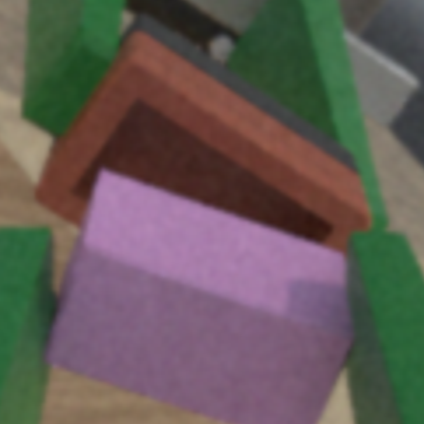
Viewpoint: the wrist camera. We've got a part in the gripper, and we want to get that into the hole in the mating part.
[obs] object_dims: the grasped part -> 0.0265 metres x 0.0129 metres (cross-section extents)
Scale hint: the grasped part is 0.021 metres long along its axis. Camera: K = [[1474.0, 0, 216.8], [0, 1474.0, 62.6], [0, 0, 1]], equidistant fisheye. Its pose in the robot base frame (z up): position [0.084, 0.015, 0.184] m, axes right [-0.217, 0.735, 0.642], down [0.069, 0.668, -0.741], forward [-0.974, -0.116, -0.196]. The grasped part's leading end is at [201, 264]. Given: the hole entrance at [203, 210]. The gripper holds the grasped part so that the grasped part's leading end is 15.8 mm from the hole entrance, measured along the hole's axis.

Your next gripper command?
Turn the part 14° clockwise, as seen from its back end. Then slide it straight in.

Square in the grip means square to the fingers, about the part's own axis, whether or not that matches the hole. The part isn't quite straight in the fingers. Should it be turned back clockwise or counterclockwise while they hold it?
It should be turned back counterclockwise, 19 degrees.

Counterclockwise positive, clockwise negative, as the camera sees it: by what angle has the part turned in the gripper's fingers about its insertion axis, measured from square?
-19°

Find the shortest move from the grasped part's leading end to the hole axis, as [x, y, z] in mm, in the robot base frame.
[0.0, 0.0, 0.1]

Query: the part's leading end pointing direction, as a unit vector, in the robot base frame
[-0.96, -0.28, 0.01]

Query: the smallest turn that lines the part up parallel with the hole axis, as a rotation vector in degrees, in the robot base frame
[0, 0, 0]

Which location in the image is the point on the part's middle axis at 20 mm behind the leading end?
[198, 349]

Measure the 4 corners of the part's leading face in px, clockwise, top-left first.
[104, 173], [336, 254], [294, 351], [67, 273]

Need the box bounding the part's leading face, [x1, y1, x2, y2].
[67, 173, 336, 351]

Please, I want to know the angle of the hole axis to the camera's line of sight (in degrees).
21°

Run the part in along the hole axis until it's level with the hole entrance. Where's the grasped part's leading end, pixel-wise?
[203, 210]

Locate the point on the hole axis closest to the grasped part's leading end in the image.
[201, 264]

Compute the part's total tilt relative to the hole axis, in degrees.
0°
